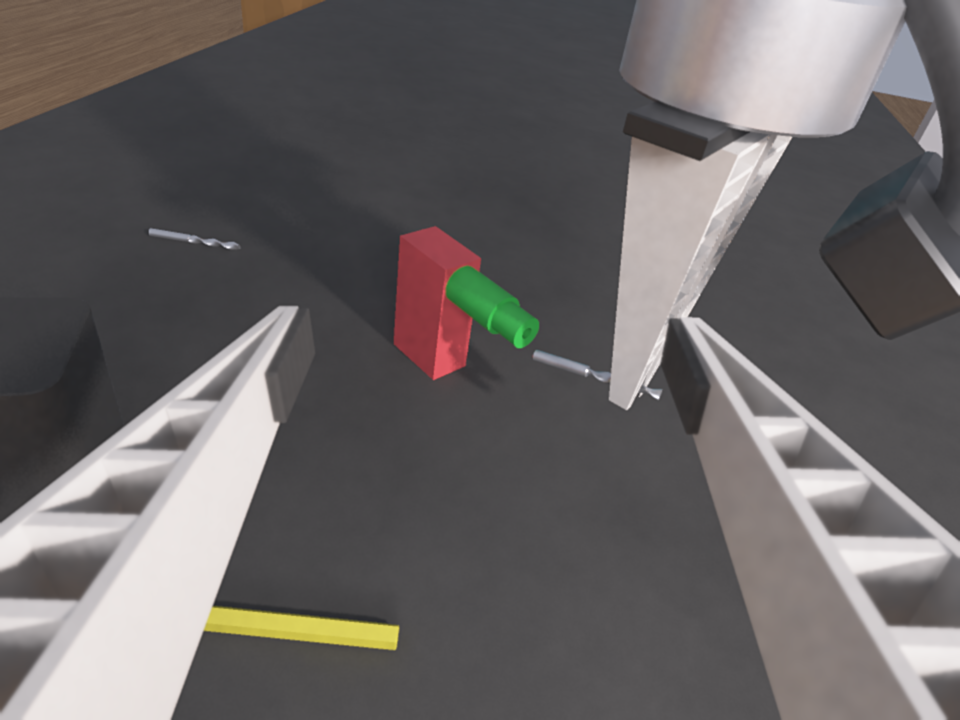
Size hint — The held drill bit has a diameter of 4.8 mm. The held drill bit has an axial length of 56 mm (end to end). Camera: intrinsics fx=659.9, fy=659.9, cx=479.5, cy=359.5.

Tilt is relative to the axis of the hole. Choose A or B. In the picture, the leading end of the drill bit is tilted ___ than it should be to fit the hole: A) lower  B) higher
A
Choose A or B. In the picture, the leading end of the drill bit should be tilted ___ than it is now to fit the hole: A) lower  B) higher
B
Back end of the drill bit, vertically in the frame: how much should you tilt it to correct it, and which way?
18.8°, down
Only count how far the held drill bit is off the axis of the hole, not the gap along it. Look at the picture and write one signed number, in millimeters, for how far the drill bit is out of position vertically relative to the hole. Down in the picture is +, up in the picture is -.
+5.3 mm
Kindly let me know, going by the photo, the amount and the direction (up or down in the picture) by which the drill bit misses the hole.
Down, 5.3 mm
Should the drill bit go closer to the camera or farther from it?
Closer
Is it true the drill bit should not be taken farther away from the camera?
Yes
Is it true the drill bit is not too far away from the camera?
No
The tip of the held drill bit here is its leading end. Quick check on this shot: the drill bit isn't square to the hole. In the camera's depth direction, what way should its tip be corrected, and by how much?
Away from the camera, 7.8°
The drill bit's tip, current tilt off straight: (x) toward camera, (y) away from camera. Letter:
x
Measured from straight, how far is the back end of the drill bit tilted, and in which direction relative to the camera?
7.8°, away from the camera
